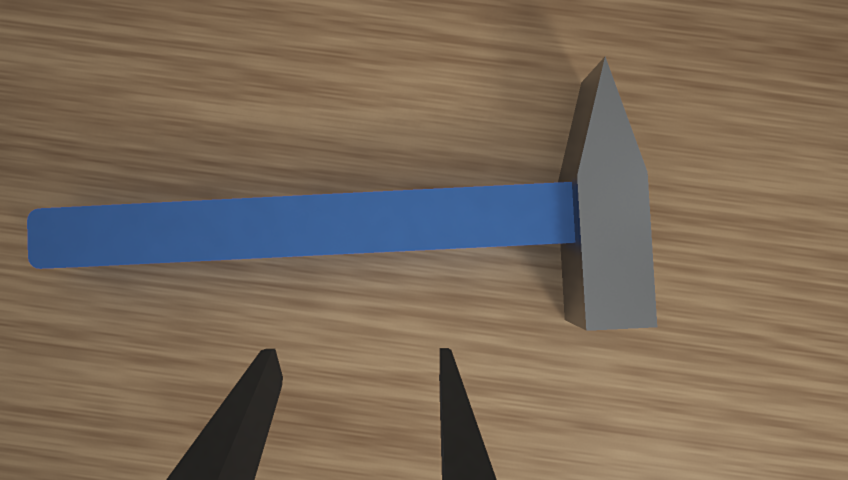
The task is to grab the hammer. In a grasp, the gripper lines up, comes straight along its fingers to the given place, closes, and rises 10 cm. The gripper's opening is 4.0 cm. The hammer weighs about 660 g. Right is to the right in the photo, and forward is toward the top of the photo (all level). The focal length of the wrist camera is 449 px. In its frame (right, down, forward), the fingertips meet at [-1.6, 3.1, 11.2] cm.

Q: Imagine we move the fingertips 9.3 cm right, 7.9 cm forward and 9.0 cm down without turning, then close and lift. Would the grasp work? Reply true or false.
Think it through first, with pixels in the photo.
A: Open fingertips: [549, 139] and [638, 139]
Their height above the table: 1.1 cm
Way in: clear.
The fingers overlap it by 2.7 cm from their tips.
Width at the pads: 2.8 cm
Once gripped, the pads press on it head-on.
Weight: about 660 g
Center of mass: [565, 221]
The pads can hold that.
Answer: true

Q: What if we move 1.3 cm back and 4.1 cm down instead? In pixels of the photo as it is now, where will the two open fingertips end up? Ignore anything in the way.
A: [318, 370] and [436, 370]

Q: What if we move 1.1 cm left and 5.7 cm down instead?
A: [300, 326] and [406, 325]

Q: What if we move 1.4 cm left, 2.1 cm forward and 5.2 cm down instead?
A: [287, 271] and [396, 271]

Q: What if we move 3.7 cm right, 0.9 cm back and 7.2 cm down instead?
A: [426, 343] and [524, 343]

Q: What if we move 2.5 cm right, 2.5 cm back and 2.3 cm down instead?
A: [386, 427] and [520, 427]

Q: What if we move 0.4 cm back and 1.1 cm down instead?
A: [292, 366] and [438, 365]

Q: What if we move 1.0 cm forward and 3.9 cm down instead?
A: [317, 303] and [436, 303]

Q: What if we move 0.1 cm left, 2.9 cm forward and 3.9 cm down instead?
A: [315, 247] and [433, 246]
